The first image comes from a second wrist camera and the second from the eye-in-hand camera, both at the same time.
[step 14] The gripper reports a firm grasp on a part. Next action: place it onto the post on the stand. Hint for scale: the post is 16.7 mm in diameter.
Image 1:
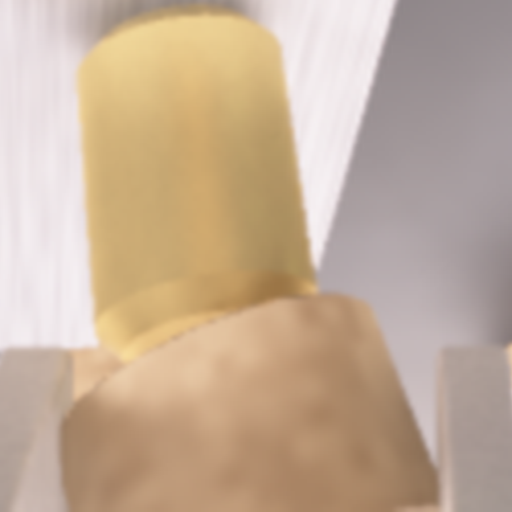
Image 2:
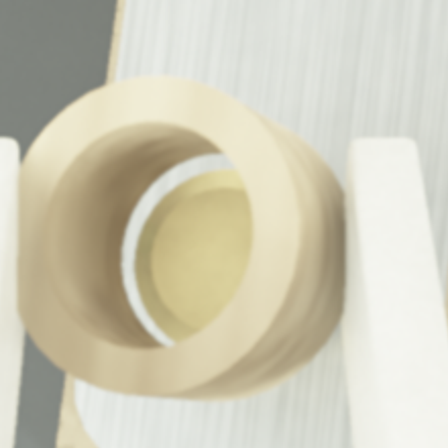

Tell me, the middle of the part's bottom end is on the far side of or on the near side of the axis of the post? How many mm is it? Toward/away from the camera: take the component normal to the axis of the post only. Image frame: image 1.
0 mm
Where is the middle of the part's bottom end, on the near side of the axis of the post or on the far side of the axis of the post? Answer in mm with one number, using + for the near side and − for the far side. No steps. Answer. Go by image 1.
0
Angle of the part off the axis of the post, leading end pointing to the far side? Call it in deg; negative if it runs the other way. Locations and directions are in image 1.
1
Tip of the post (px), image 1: [210, 342]
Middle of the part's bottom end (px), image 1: [216, 380]
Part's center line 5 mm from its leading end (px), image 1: [239, 448]
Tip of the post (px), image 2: [223, 260]
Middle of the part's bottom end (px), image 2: [217, 256]
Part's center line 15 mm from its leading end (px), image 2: [146, 234]
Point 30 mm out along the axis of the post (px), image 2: [158, 204]
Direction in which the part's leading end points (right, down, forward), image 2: [0.38, 0.12, 0.92]
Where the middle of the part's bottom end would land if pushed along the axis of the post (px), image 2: [222, 260]
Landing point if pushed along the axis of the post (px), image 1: [212, 342]
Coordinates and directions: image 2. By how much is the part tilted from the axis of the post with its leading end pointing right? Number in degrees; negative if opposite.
12
